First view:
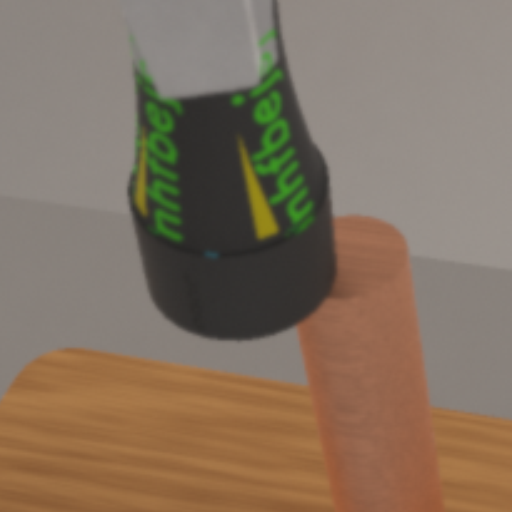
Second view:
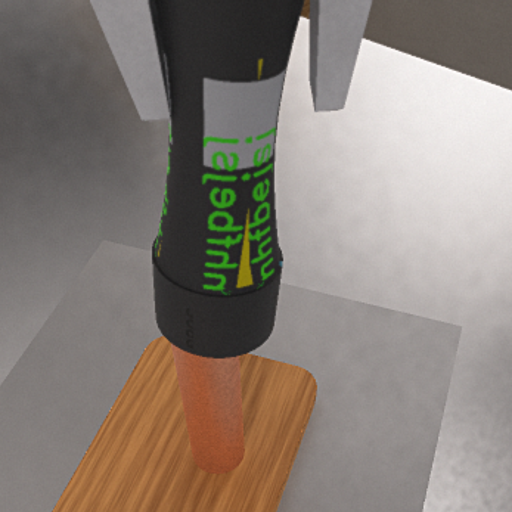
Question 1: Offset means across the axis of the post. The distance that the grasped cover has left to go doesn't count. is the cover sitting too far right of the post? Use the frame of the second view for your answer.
yes

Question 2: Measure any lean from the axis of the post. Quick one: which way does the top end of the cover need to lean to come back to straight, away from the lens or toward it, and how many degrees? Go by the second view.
Toward the lens, 3°

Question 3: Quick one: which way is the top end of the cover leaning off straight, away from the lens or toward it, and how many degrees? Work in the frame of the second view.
Away from the lens, 3°

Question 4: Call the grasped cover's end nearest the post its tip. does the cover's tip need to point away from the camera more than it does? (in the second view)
yes

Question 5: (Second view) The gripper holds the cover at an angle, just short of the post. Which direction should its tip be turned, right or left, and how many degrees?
Right, 6 degrees

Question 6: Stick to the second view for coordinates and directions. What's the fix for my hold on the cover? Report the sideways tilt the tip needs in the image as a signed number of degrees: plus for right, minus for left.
6°

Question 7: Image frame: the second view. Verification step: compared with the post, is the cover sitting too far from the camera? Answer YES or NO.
NO

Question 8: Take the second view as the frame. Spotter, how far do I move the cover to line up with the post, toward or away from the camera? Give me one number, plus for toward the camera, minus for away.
-11.0 mm

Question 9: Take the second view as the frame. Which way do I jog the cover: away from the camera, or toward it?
away
